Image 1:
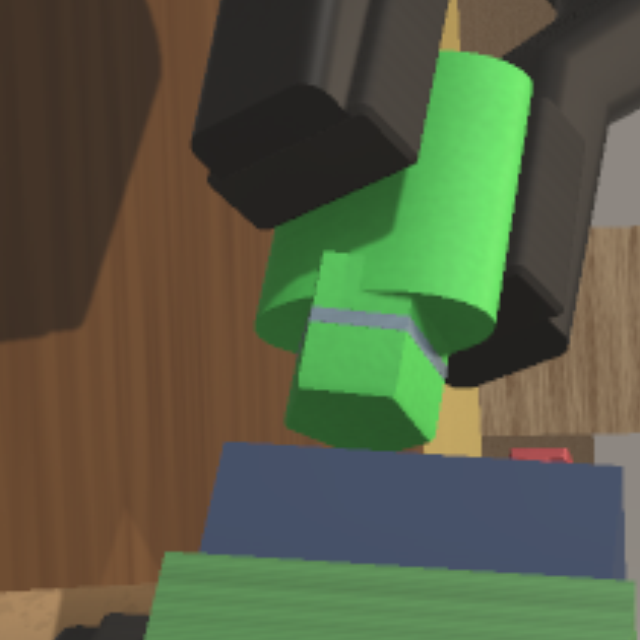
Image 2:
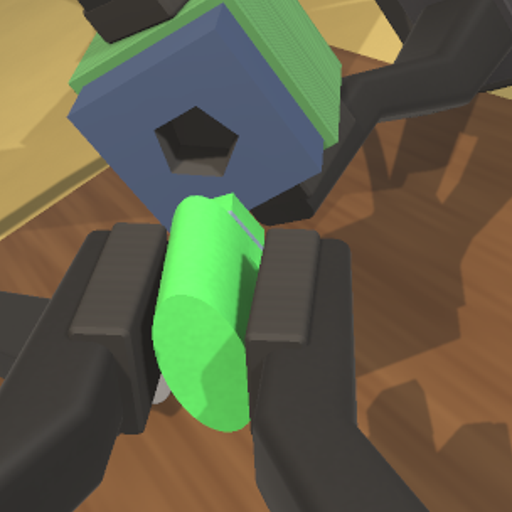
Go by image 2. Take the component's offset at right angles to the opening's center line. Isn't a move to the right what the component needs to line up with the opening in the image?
No
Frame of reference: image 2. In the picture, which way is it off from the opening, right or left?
right
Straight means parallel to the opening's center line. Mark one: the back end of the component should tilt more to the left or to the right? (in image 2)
left
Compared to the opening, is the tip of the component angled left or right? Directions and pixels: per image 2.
Left.
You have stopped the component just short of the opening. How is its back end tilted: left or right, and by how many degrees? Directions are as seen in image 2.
Right, 3°
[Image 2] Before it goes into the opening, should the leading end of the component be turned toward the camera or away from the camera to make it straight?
toward
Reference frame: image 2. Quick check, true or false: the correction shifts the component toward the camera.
True
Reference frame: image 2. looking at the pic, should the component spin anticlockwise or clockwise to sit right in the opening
anticlockwise
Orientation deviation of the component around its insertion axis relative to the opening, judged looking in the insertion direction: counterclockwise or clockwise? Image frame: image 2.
clockwise
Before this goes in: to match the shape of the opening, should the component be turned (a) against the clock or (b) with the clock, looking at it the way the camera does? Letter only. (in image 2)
a
